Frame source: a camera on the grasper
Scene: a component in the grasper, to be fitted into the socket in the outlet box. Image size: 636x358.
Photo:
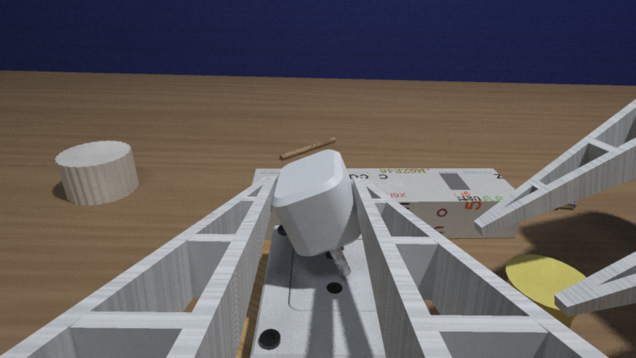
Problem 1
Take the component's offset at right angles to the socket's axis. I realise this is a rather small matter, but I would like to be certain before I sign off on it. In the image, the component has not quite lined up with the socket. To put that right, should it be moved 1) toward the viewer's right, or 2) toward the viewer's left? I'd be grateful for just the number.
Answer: 2
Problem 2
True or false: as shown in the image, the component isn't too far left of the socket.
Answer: True
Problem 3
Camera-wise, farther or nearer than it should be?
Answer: Farther
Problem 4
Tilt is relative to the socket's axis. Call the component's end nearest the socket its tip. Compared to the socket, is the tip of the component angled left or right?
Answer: Right.
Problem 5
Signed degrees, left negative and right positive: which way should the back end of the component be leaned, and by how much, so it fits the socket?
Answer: +23°
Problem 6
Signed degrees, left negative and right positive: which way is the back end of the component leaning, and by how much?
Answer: -23°
